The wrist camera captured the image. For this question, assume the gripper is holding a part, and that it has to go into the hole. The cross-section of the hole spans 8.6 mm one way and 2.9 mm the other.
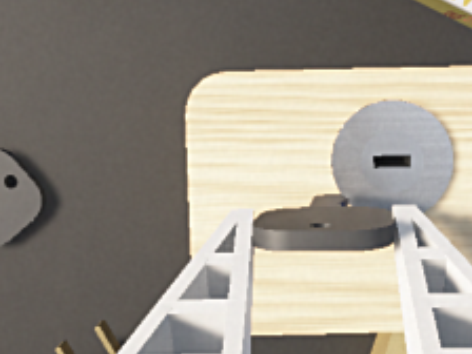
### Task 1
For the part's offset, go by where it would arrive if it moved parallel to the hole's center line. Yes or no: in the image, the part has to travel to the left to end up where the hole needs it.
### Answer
No
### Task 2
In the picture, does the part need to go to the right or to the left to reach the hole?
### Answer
It needs to go to the right.
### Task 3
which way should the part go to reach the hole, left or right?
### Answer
right
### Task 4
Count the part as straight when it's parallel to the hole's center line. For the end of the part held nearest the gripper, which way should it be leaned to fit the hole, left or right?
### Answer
right
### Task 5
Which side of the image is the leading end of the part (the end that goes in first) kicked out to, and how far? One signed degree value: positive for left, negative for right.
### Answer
-5.2°
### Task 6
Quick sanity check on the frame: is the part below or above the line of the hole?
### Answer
Below
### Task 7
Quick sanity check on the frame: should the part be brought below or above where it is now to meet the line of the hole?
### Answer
Above
